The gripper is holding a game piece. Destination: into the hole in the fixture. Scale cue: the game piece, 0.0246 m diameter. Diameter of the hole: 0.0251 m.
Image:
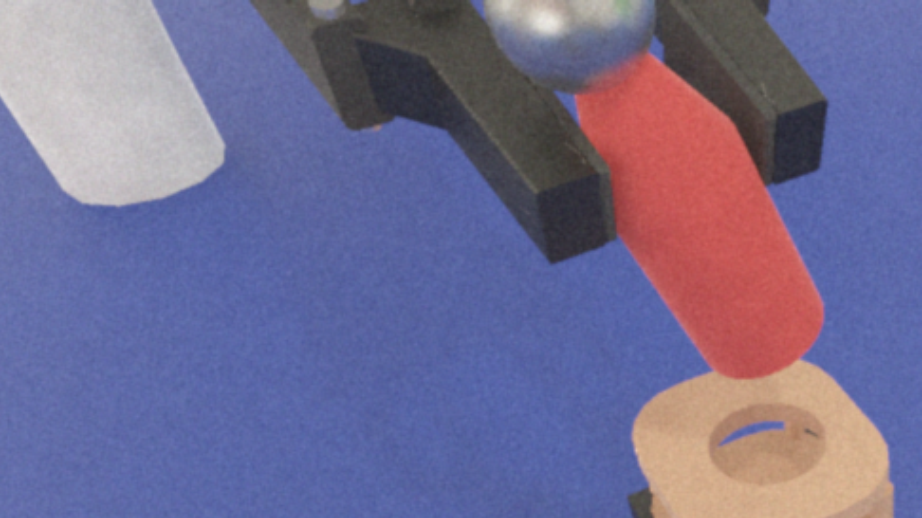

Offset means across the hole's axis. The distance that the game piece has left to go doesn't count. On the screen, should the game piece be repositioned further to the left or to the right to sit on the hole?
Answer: It should be repositioned further to the left.

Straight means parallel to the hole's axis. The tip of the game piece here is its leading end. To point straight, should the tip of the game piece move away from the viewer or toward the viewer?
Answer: toward

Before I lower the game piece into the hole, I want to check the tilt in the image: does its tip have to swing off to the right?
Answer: No
